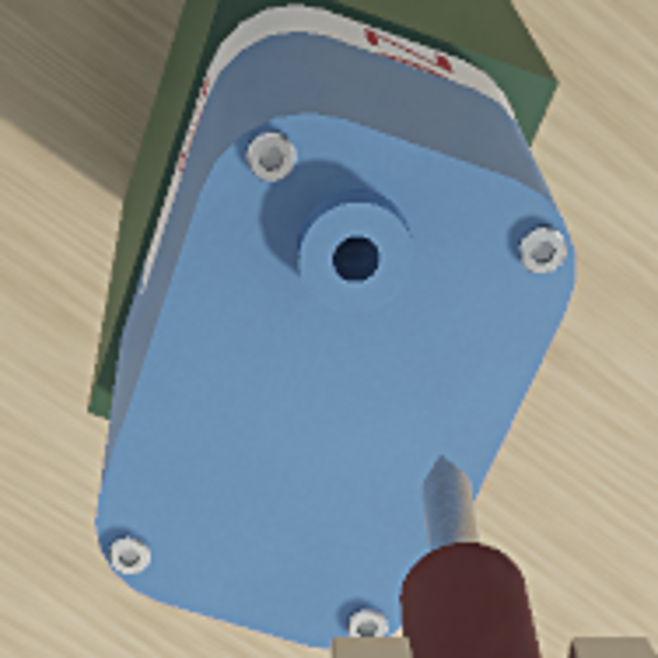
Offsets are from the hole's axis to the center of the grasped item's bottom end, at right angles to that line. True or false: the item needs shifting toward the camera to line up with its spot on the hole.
True
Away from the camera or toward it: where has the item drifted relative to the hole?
Away from it
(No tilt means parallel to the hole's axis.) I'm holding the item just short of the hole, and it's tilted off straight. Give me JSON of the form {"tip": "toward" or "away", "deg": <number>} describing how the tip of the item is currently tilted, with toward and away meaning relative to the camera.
{"tip": "away", "deg": 1.6}
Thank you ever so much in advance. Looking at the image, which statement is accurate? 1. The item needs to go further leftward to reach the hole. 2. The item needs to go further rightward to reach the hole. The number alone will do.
1
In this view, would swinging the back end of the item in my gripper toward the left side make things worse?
Yes
